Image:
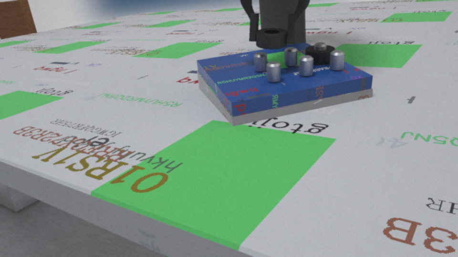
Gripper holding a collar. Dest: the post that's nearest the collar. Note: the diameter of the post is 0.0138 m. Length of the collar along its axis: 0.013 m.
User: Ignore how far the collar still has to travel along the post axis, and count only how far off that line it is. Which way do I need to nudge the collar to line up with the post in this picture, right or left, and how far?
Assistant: Left, 11.6 mm

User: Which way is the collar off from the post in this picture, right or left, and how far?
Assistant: Right, 11.6 mm
